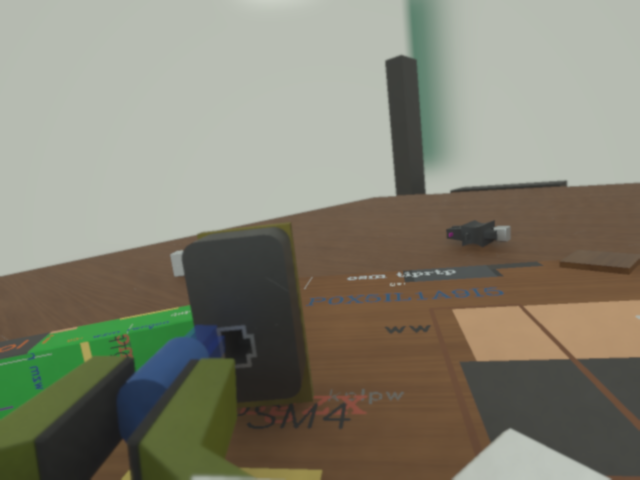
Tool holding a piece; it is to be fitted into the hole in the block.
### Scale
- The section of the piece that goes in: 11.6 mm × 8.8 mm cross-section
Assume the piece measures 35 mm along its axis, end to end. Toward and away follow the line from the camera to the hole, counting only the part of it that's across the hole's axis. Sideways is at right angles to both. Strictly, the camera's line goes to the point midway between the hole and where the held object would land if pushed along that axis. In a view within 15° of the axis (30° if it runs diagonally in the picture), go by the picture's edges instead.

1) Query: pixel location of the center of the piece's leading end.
[207, 342]

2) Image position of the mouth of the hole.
[234, 347]

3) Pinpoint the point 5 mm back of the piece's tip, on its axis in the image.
[201, 350]

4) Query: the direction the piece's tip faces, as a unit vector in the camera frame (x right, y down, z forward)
[0.05, -0.16, 0.99]

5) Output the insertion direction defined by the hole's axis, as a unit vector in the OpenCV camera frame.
[0.04, -0.17, 0.98]

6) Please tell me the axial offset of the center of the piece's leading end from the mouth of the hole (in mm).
7

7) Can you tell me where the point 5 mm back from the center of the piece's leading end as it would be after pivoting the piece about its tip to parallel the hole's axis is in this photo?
[201, 350]

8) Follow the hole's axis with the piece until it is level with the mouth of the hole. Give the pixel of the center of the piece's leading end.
[214, 333]

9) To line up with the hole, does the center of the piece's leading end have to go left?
No

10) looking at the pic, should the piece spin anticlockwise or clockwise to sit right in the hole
anticlockwise

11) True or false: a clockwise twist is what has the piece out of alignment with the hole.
True

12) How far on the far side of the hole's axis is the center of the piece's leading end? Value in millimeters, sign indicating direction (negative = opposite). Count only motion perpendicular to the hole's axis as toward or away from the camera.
0

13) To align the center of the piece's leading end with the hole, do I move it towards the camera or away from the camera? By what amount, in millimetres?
0 mm
